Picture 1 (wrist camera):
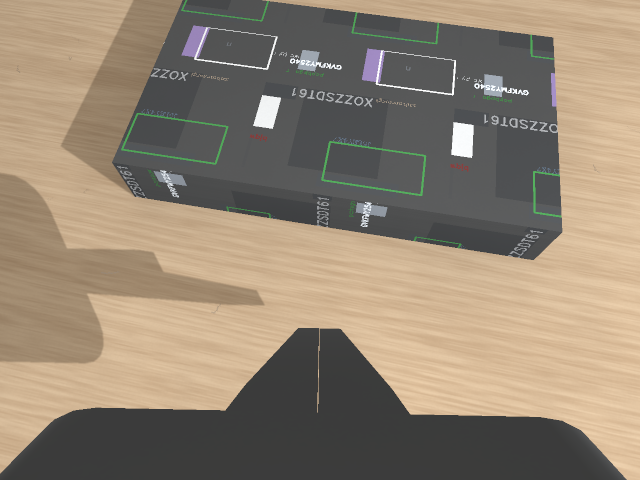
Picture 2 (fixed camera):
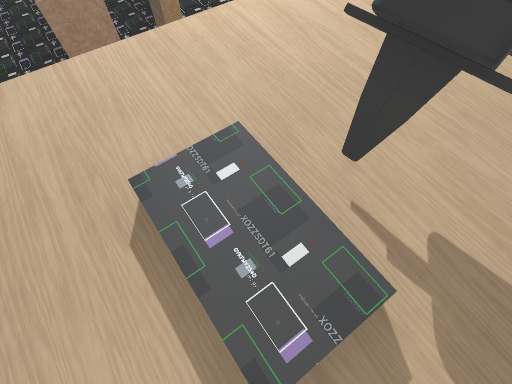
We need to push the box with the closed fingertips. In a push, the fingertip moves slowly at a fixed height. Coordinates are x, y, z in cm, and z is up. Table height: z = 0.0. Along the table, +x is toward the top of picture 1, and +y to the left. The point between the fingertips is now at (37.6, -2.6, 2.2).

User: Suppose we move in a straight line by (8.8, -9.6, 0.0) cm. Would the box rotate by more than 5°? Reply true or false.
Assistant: true
